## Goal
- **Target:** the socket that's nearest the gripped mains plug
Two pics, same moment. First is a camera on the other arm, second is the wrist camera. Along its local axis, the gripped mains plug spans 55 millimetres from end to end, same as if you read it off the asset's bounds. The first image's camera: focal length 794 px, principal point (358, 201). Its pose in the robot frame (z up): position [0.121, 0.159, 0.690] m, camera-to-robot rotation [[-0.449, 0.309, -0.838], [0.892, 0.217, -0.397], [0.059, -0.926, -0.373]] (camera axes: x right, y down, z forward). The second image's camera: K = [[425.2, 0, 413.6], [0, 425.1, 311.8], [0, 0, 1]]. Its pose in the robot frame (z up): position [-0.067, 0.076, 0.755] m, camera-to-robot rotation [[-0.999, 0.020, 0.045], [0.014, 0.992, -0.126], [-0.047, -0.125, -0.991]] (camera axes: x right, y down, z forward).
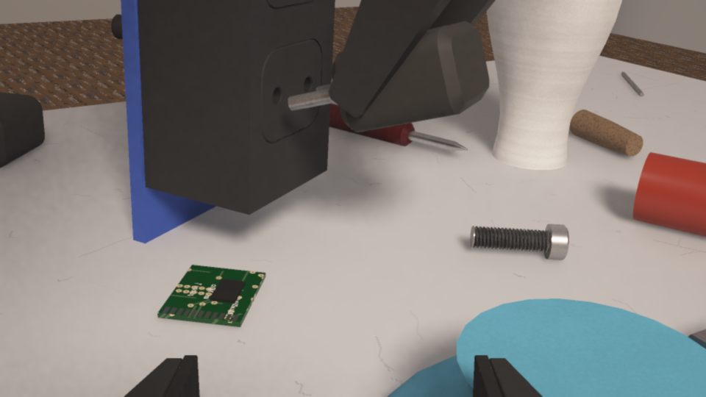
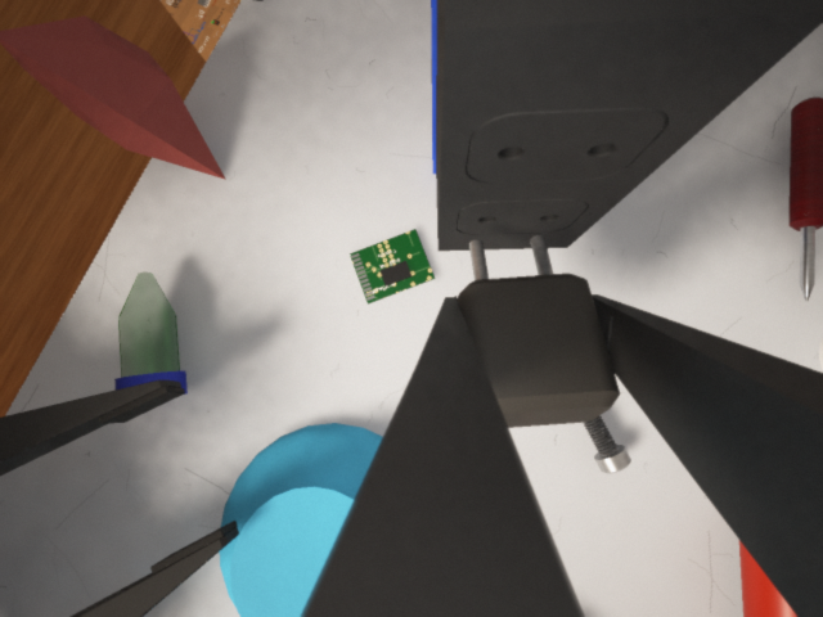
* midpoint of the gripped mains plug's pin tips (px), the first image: (304, 98)
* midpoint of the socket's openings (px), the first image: (293, 90)
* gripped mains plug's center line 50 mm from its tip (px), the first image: (454, 67)
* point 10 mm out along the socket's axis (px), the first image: (320, 95)
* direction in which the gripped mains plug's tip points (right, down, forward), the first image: [-0.89, 0.12, 0.44]
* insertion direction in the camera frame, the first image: [-0.89, -0.22, 0.40]
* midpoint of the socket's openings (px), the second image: (518, 219)
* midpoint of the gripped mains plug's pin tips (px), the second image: (506, 240)
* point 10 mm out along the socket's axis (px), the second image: (519, 250)
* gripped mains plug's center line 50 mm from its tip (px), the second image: (538, 398)
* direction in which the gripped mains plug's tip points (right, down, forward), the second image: [-0.07, -0.89, 0.45]
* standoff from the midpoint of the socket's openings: 6 mm
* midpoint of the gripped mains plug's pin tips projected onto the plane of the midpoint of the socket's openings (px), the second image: (505, 220)
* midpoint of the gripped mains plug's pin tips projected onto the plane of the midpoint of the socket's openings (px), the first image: (287, 95)

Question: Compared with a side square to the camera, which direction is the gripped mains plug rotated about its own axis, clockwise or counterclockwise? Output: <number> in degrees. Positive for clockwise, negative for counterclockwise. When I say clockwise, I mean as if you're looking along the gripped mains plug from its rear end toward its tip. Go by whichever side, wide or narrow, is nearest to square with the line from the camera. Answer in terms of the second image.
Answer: 16

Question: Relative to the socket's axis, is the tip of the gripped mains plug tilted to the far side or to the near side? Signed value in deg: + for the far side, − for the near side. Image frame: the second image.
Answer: 18

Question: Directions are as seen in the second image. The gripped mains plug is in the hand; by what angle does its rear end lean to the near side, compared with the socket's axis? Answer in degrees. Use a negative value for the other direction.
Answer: 18

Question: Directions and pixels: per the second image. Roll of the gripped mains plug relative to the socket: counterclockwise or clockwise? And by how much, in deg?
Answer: clockwise, 2°

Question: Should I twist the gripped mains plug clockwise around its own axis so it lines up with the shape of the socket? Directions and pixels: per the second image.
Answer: no

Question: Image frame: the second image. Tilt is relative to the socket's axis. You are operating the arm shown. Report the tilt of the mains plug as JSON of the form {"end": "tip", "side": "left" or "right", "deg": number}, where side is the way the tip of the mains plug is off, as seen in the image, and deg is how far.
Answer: {"end": "tip", "side": "left", "deg": 7}

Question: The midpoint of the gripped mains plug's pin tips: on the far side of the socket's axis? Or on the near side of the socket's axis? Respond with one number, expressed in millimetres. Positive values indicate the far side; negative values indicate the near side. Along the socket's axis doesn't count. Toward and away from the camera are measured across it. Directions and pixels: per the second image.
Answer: 0

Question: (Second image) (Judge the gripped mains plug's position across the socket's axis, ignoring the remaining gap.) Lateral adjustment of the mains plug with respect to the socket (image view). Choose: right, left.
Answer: Right

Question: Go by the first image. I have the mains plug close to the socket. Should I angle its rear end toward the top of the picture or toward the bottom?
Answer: Bottom

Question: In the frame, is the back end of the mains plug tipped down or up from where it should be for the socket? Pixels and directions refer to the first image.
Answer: up
